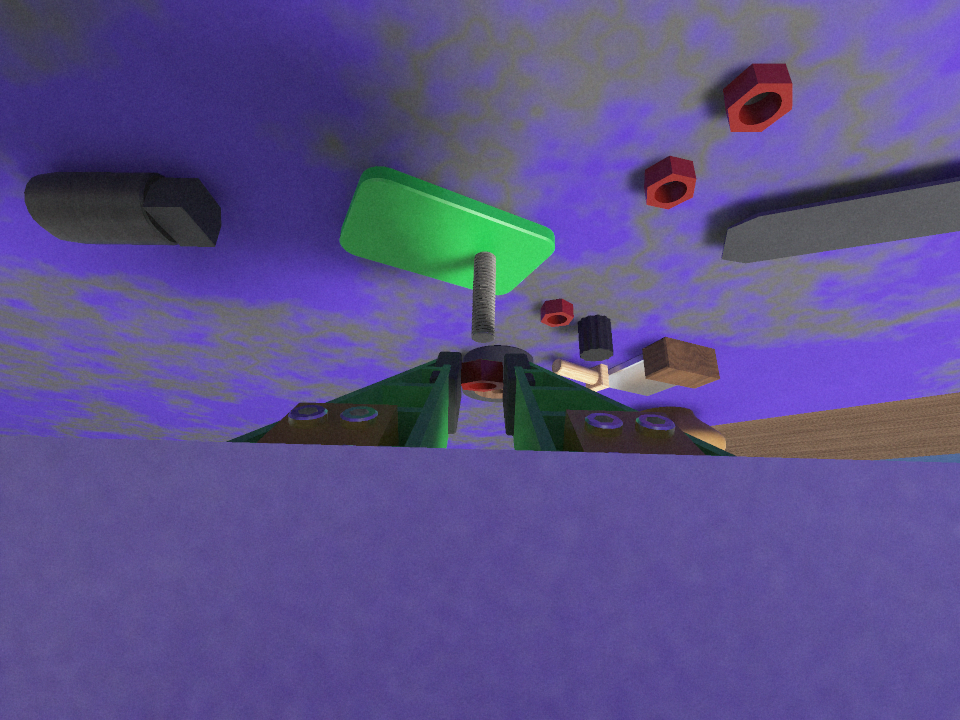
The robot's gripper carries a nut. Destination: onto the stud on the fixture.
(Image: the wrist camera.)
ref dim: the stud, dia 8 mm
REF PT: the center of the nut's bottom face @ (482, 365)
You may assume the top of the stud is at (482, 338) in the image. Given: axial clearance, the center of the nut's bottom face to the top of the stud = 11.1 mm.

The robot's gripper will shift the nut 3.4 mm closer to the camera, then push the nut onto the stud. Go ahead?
No. That move goes the wrong way. Swing the nut's tail end 2 degrees left and 6 degrees closer to the camera, pivoting on its leading end. Move the nut 3.4 mm farther from the camera. Then slide it straight on.
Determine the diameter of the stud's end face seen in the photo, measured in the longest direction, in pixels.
23
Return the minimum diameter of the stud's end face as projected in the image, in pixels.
10
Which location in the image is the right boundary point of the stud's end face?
(494, 338)
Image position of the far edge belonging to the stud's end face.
(482, 343)
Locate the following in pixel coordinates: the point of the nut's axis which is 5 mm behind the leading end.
(482, 380)
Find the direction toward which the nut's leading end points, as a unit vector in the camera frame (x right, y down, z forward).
[-0.01, -0.95, 0.30]
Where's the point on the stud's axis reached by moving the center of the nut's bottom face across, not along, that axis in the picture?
(482, 369)
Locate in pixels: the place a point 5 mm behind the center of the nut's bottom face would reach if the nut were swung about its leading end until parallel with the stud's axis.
(481, 380)
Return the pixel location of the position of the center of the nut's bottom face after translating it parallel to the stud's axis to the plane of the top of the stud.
(483, 333)
